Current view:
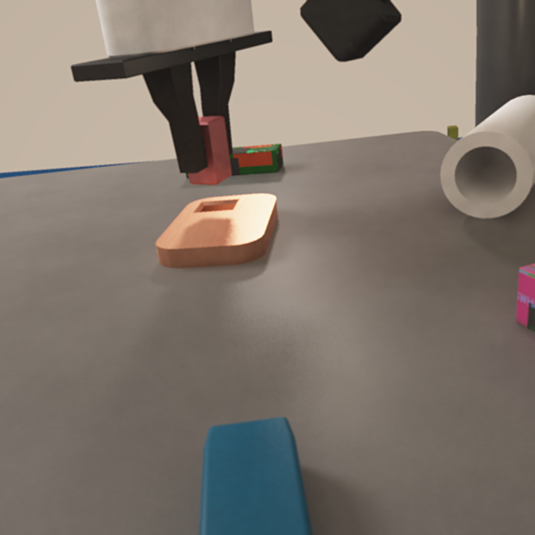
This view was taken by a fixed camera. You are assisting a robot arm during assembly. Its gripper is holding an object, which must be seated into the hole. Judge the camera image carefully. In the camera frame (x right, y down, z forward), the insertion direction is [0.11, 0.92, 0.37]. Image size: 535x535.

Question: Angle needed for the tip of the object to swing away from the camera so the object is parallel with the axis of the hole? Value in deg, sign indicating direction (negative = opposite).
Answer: -3
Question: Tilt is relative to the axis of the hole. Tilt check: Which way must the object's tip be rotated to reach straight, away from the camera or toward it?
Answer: The tip must be rotated 3° toward the camera.
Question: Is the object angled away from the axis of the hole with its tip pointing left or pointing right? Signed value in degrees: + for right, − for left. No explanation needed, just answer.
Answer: 0
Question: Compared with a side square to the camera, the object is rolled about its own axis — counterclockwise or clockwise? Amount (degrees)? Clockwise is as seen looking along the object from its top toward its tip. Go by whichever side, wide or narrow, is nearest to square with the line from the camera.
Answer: Clockwise, 32°
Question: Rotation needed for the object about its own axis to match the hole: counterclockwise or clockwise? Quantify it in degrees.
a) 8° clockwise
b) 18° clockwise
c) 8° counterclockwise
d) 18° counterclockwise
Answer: d
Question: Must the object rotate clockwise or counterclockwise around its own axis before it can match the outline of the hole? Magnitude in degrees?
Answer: Counterclockwise, 18°
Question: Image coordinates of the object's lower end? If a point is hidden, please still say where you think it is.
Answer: [211, 180]
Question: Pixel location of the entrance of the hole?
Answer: [216, 205]
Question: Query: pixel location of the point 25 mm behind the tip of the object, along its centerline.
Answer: [203, 128]
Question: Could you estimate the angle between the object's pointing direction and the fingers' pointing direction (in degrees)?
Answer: 0°
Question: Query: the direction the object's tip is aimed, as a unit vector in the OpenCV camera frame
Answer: [0.11, 0.90, 0.42]
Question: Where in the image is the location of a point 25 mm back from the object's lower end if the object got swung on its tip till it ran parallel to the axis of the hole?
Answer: [203, 128]
